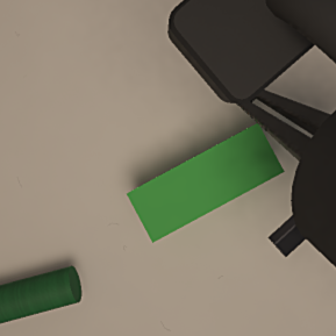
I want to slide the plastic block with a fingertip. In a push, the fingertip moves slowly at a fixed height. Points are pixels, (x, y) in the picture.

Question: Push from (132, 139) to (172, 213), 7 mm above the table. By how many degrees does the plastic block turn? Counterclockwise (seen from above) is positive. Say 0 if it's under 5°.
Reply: 54
